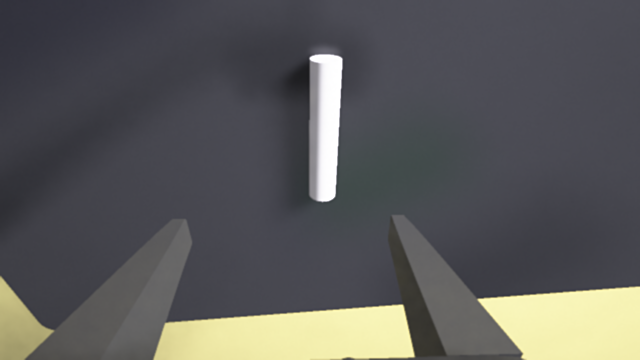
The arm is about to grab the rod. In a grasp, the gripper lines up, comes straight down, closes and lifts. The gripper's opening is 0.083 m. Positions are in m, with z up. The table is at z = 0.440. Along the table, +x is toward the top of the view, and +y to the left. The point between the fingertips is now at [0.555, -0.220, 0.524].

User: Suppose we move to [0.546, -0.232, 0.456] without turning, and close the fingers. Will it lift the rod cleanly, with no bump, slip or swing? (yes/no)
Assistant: no

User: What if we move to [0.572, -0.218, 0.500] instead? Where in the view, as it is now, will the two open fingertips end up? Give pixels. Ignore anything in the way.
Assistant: [193, 166] and [379, 163]

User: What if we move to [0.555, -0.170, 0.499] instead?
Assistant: [98, 196] and [275, 193]

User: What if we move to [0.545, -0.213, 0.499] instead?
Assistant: [194, 212] and [364, 209]

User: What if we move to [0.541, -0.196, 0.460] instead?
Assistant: [184, 177] and [325, 175]
